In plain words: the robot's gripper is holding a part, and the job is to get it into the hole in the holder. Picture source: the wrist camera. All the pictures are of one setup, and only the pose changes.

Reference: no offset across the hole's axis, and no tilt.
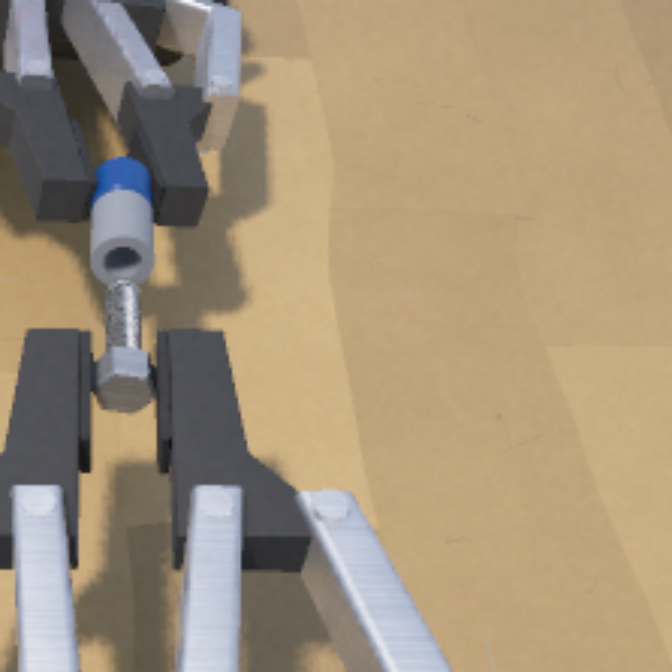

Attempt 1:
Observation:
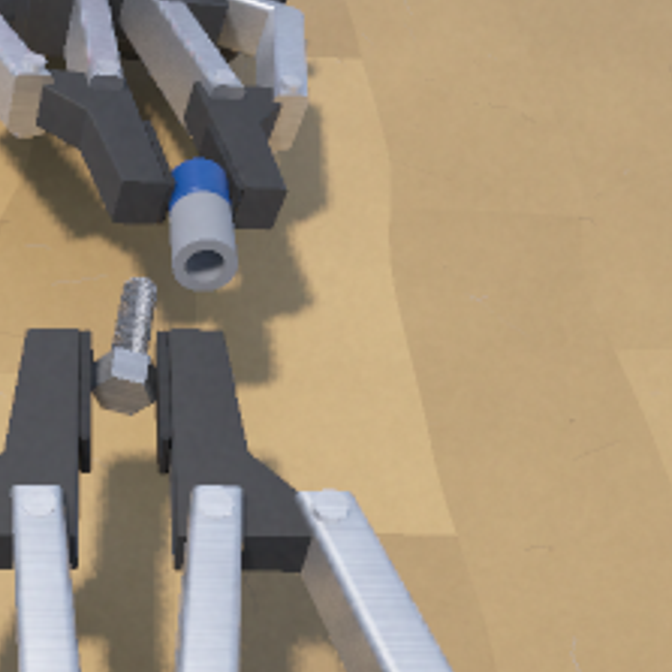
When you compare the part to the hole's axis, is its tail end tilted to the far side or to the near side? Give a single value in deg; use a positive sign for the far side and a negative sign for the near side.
3.2
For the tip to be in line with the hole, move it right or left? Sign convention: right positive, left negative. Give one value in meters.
0.0113
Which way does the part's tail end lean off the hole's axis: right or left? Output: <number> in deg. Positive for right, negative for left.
-8.2

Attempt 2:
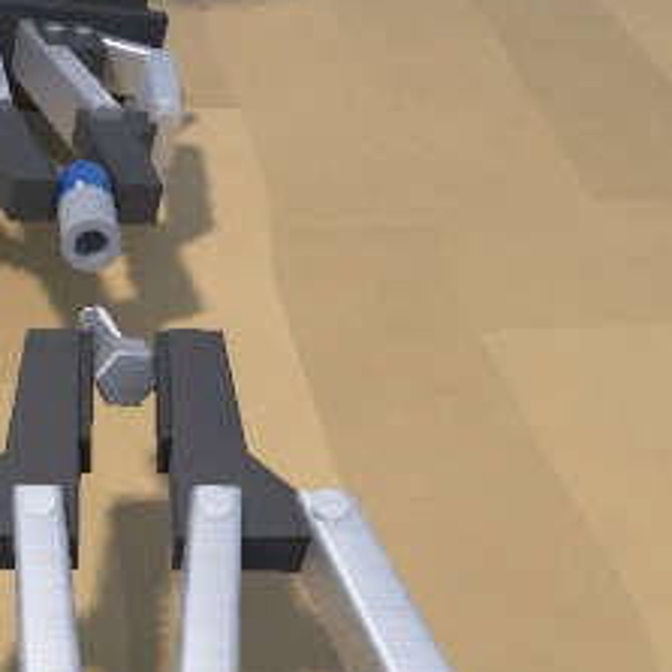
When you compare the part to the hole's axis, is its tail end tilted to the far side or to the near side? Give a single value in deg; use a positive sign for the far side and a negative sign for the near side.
-11.0
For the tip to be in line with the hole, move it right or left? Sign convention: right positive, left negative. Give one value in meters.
0.0015
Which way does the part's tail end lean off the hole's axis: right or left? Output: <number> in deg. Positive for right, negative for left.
9.8
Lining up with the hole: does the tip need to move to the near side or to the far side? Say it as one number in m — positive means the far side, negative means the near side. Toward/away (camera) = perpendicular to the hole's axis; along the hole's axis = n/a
-0.0009

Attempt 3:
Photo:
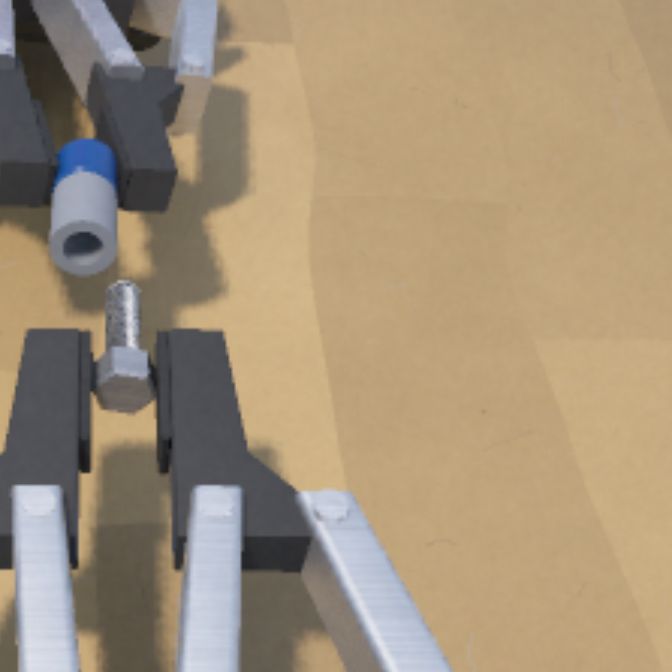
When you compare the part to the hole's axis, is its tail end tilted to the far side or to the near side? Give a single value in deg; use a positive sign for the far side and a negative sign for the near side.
0.0
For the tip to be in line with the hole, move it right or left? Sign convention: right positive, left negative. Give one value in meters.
-0.0068
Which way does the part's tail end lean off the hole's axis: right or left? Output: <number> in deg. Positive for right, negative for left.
0.0
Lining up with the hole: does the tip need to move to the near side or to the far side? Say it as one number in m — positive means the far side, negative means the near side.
-0.0075

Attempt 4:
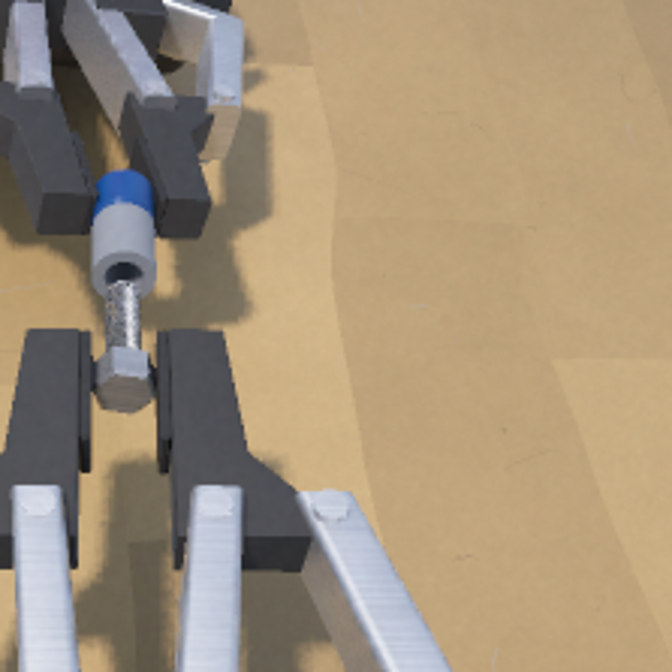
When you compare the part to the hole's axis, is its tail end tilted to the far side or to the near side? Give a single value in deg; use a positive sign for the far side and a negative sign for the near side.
0.1
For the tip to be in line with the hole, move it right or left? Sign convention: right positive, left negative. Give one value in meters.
0.0002
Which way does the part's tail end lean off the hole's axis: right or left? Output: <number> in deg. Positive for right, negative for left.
0.0
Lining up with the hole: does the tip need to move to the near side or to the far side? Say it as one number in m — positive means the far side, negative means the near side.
0.0002

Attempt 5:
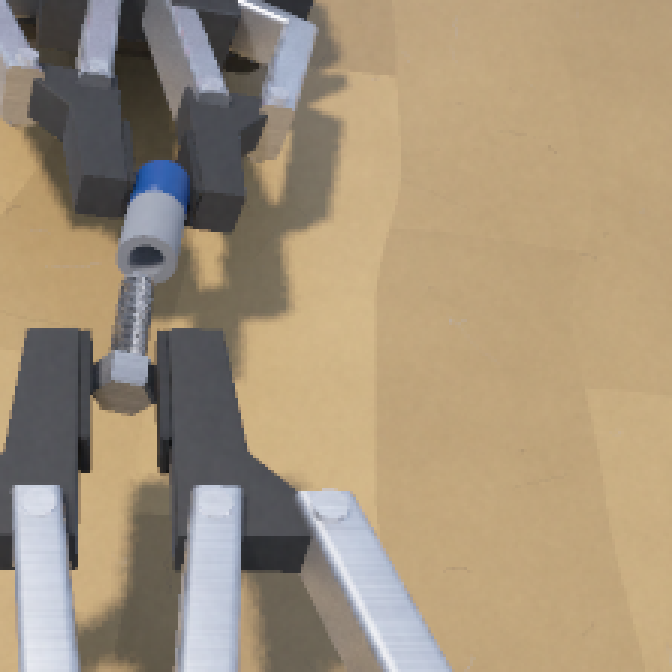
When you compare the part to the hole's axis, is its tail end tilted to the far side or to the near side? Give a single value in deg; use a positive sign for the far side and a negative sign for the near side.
7.0
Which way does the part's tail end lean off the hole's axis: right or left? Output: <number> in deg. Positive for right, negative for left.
3.3
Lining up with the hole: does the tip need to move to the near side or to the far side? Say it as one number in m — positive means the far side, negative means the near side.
0.0067

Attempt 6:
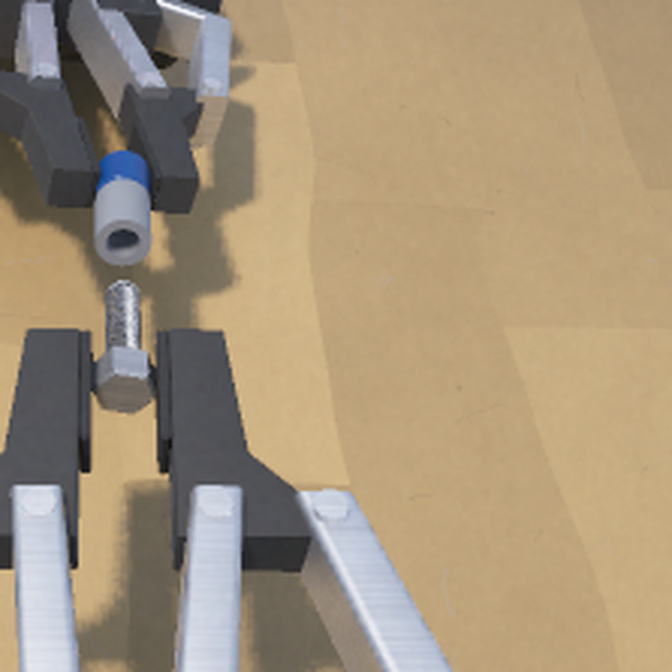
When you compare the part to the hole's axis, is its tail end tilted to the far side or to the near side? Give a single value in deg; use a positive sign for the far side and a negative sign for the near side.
0.0
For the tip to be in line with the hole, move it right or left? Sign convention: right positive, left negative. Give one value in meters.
0.0002
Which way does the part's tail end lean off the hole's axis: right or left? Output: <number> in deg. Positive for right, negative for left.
0.0
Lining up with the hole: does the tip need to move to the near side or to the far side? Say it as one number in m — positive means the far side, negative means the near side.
0.0118

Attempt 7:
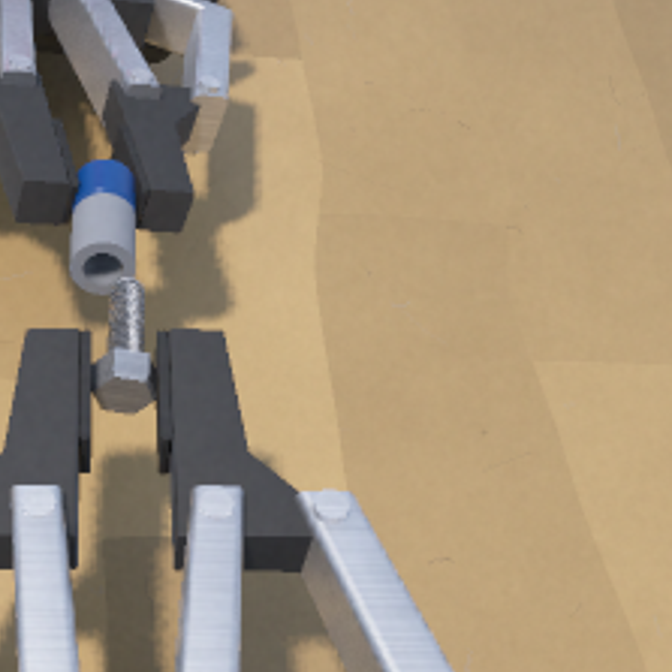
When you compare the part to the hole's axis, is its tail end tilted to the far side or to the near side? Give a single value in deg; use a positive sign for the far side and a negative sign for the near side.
2.5
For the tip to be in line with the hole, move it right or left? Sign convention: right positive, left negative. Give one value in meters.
-0.0041
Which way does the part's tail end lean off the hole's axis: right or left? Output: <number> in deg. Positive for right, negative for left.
-1.4
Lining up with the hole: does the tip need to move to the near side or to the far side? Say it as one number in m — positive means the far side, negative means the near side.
-0.0022
